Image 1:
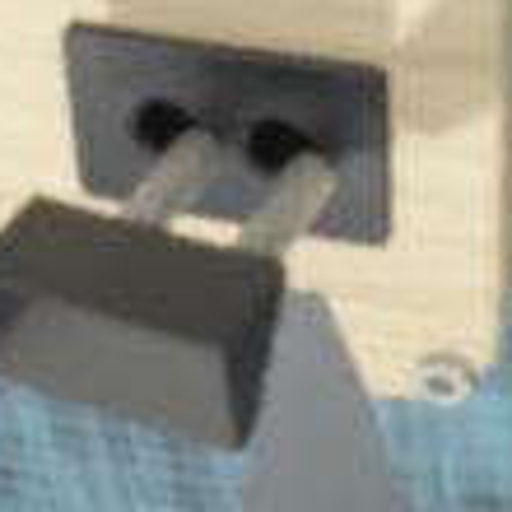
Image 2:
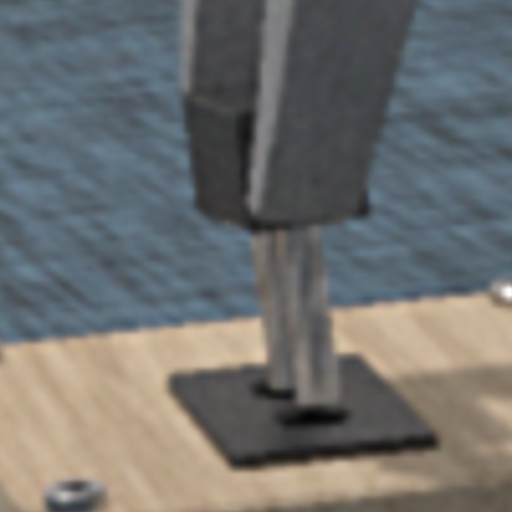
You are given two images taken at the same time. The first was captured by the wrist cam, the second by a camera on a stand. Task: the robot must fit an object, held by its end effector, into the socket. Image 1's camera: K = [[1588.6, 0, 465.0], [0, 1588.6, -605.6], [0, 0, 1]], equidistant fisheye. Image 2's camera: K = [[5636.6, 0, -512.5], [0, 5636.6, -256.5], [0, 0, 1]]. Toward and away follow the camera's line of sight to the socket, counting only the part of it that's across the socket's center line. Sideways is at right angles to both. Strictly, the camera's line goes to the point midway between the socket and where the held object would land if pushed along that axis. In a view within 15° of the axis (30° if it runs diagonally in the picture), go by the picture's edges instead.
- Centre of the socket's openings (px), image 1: (221, 143)
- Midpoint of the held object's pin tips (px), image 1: (257, 162)
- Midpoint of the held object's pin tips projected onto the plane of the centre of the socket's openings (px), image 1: (264, 150)
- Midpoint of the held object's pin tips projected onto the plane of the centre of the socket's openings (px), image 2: (307, 413)
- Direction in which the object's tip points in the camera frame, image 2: [0.14, 0.99, 0.03]
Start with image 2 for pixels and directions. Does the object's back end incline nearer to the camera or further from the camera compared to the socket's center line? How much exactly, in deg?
Further, 7°
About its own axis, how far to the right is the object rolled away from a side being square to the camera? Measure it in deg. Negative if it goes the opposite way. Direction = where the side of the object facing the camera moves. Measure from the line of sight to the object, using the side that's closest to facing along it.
13
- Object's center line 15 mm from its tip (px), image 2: (287, 253)
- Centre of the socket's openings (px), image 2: (298, 402)
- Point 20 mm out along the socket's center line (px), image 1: (149, 258)
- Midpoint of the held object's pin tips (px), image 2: (306, 393)
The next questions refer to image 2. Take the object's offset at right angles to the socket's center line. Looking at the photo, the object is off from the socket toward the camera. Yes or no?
Yes
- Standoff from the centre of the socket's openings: 2 mm
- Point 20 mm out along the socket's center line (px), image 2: (286, 220)
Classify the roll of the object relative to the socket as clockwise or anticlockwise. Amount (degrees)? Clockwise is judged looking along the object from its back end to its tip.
Anticlockwise, 1°
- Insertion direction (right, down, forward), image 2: [0.08, 0.98, 0.15]
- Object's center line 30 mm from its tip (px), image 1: (107, 350)
